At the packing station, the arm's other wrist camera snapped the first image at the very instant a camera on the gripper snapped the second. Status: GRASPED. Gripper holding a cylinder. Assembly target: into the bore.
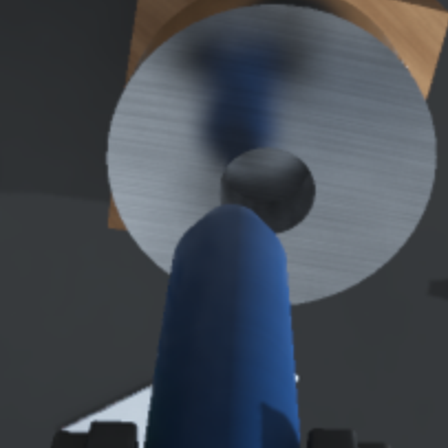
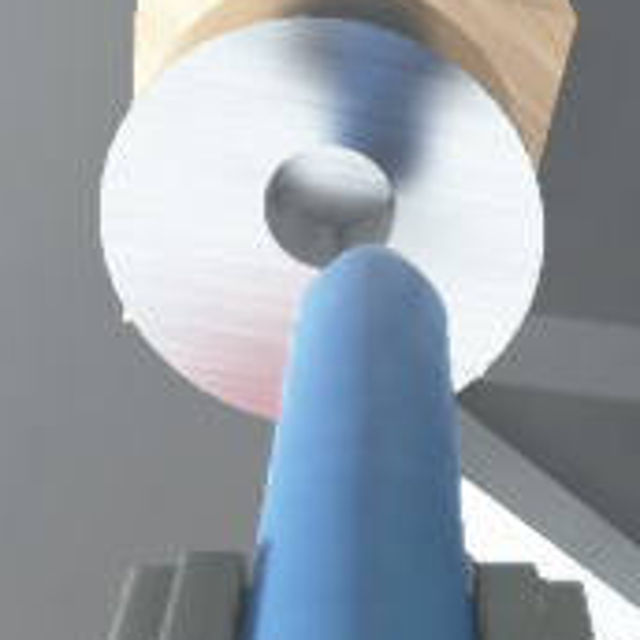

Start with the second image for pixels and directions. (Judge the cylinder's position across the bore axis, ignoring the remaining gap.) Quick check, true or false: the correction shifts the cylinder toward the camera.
True

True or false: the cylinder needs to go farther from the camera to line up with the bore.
False

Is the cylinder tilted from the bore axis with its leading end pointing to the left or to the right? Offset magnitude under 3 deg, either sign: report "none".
none

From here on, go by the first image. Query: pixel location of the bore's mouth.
[267, 192]

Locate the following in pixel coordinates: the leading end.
[231, 234]

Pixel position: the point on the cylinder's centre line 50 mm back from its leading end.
[225, 368]

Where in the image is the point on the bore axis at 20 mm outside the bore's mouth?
[268, 227]

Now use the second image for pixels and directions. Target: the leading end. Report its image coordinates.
[373, 285]

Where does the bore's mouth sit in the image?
[330, 210]

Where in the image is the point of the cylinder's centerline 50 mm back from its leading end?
[366, 460]

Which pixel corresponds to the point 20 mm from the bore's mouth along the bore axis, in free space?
[324, 256]

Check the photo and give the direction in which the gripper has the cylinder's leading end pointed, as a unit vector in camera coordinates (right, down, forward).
[-0.05, -0.58, 0.82]

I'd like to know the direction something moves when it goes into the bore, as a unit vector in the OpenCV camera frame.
[-0.05, -0.58, 0.82]

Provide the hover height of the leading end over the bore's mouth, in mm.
27.0 mm

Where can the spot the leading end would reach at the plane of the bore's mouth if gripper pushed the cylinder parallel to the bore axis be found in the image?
[376, 220]

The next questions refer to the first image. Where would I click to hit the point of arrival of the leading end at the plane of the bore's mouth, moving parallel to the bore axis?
[233, 185]

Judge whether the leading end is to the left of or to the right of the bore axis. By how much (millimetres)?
Left, 8.4 mm

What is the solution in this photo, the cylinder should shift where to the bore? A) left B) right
B
